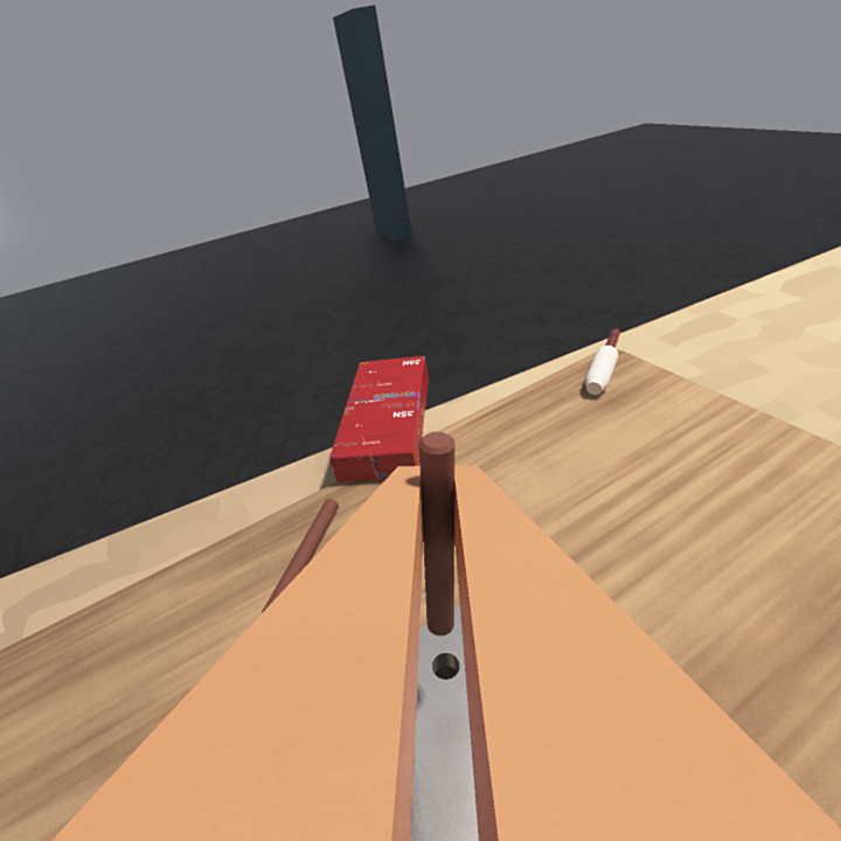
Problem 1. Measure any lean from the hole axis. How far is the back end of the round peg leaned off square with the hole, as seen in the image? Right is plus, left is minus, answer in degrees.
3°
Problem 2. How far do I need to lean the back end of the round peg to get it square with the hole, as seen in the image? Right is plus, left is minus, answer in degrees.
-3°
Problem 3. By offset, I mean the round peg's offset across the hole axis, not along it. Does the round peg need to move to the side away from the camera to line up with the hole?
Yes
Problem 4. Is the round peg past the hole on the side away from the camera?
No
